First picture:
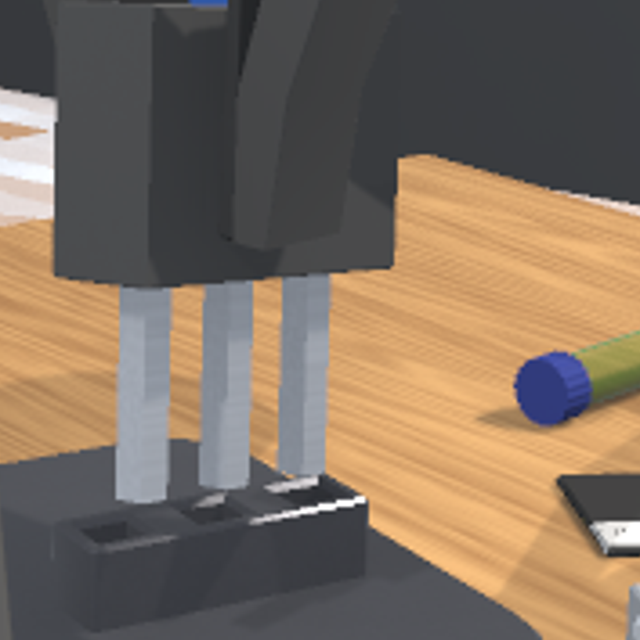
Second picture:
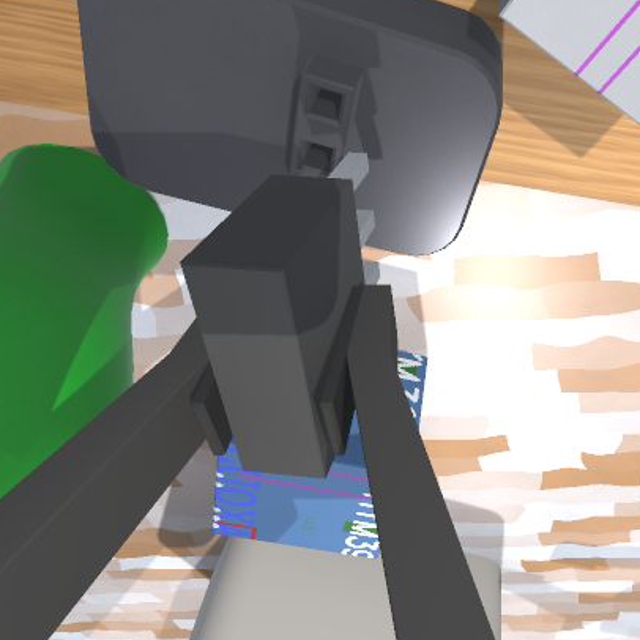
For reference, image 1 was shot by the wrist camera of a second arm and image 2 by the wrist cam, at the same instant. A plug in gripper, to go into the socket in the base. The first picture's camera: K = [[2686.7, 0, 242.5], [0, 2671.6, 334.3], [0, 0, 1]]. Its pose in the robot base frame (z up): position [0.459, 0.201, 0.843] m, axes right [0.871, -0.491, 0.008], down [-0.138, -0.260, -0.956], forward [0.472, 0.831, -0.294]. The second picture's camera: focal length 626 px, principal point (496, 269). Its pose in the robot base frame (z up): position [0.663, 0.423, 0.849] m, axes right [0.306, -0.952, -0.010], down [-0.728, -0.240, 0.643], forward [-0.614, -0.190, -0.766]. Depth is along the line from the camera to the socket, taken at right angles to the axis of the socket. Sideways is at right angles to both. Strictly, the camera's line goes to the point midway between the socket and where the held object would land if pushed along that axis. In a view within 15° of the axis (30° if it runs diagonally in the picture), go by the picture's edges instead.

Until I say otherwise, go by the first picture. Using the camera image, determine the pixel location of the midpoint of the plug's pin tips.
(223, 485)
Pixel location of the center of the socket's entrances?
(212, 509)
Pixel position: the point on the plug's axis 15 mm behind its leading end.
(227, 341)
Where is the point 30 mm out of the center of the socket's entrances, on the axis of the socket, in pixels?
(214, 242)
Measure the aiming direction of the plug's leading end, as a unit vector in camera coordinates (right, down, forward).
[-0.03, 0.99, 0.12]
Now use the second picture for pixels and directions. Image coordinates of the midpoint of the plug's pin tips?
(365, 217)
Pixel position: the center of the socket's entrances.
(316, 158)
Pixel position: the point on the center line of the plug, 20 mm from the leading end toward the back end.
(332, 270)
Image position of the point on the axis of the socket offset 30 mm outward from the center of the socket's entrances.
(274, 250)
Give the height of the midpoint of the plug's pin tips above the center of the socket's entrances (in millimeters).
7.7
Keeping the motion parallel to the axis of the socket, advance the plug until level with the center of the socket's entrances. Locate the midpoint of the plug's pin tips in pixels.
(371, 196)
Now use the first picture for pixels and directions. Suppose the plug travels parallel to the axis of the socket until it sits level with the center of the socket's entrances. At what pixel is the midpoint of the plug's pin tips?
(223, 555)
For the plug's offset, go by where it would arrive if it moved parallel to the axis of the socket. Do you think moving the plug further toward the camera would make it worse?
Yes
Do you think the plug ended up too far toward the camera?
Yes
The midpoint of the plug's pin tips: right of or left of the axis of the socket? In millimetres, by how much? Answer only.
1.1 mm right
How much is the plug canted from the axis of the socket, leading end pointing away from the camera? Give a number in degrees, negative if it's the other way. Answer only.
-10
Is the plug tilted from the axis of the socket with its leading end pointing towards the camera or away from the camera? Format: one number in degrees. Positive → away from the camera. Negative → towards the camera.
-10
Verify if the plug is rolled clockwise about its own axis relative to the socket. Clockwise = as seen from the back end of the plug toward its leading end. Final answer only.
no
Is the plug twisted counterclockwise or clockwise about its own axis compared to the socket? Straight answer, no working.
counterclockwise
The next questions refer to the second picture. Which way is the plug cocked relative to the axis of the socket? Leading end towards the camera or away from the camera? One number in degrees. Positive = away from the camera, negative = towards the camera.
+5
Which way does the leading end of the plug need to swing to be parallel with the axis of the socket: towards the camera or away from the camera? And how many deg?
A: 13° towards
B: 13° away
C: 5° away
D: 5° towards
D
